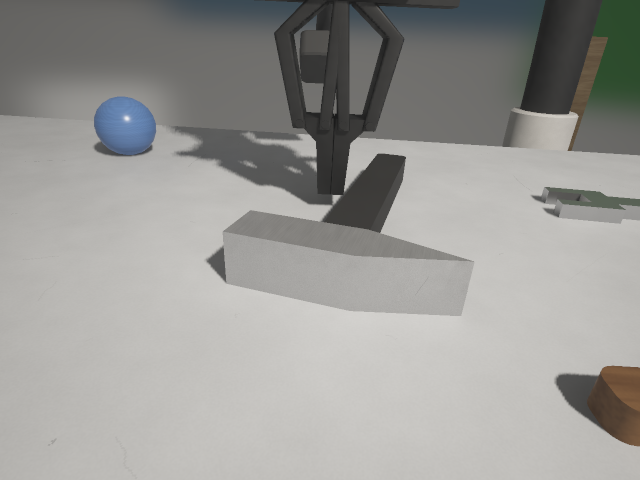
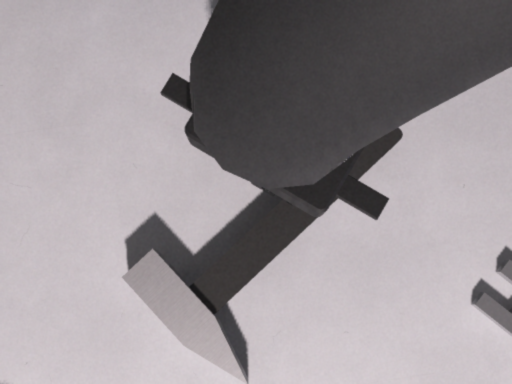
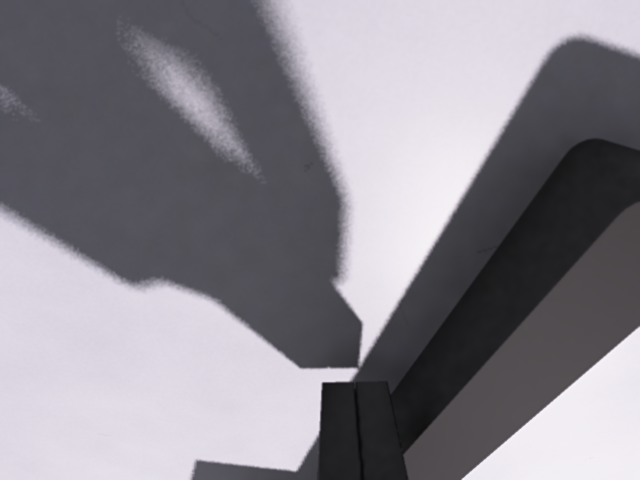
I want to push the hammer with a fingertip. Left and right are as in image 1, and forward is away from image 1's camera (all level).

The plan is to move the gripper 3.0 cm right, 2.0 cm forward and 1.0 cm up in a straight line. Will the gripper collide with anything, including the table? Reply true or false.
true
